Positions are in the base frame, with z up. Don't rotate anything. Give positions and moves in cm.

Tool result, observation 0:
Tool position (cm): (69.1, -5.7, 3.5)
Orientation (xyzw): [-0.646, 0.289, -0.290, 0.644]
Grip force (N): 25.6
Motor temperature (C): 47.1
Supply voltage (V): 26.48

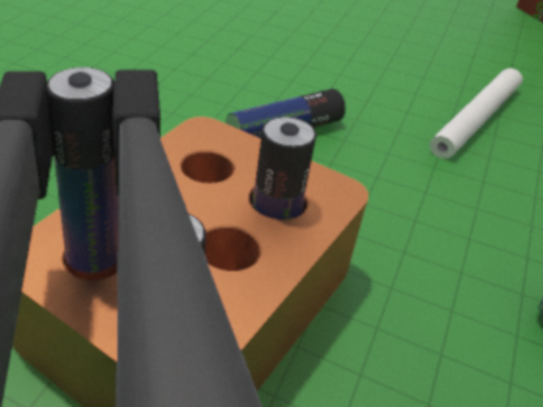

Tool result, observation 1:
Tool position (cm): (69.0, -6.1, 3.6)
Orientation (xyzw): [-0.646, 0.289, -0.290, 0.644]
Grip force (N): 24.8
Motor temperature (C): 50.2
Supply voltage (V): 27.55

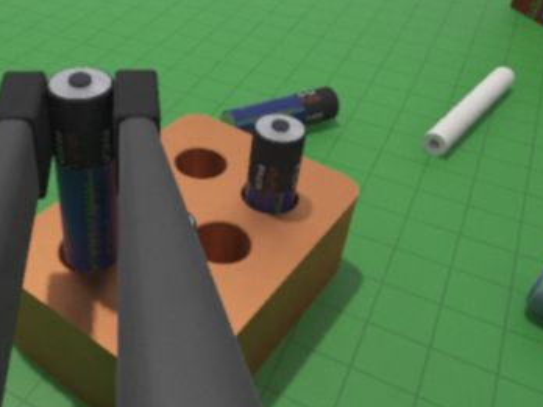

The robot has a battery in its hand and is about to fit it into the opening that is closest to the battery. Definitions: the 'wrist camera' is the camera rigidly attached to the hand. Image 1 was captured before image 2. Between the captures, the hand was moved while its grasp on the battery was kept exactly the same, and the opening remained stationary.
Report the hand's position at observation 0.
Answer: (69.1, -5.7, 3.5)
